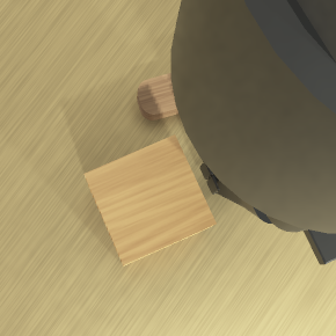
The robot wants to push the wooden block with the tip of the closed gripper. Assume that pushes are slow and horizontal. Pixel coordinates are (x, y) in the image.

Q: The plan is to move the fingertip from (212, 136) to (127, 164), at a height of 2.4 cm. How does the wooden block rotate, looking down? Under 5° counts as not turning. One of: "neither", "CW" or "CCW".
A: CCW
